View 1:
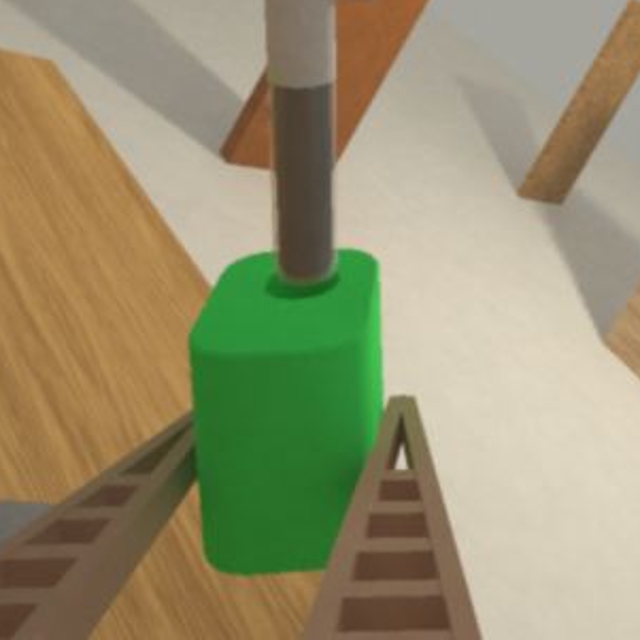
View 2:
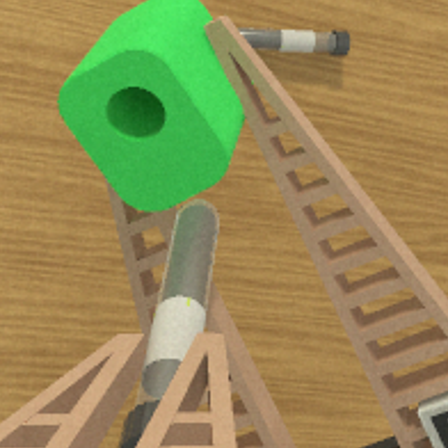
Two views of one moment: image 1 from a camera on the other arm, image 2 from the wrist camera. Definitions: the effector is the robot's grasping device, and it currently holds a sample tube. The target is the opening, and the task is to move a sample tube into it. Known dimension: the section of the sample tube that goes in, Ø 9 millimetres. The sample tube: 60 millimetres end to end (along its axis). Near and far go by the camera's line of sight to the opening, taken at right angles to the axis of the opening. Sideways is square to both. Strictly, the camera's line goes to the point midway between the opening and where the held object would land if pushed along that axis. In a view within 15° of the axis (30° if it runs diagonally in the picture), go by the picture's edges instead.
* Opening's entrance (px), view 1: (301, 281)
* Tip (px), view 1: (306, 270)
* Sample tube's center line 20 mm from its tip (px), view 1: (303, 142)
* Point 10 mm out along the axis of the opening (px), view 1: (298, 226)
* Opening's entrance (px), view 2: (135, 114)
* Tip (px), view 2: (198, 216)
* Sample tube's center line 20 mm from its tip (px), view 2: (186, 280)
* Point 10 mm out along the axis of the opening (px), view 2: (122, 136)
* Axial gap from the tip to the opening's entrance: 12 mm
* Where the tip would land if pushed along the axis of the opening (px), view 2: (209, 185)
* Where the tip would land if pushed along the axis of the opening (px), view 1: (309, 348)
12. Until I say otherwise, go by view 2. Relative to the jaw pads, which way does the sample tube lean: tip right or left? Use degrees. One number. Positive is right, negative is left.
-5
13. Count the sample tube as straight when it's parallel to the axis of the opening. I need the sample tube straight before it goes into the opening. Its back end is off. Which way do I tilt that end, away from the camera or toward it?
Toward the camera.
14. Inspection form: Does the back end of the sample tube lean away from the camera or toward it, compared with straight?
The back end leans 2° away from the camera.
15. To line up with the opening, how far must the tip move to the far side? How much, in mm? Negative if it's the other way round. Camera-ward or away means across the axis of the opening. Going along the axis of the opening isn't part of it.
-9
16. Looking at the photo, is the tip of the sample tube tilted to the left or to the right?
To the left.
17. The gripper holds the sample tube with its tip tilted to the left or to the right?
The tip is tilted to the left.
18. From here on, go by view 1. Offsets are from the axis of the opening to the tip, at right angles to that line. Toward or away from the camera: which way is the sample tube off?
Toward the camera
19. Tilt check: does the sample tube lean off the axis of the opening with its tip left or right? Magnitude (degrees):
1 degree left
